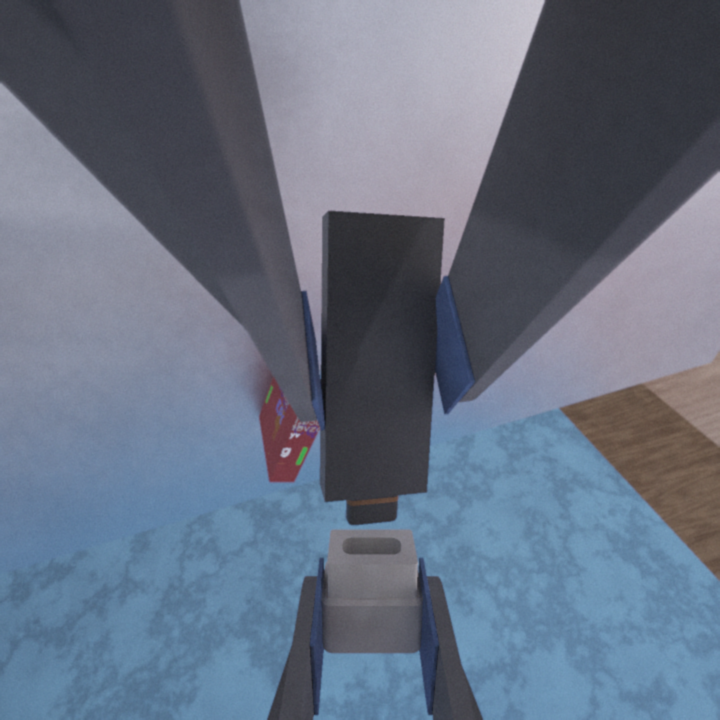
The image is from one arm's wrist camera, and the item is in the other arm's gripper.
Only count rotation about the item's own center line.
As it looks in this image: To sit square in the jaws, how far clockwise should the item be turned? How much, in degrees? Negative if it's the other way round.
8.1
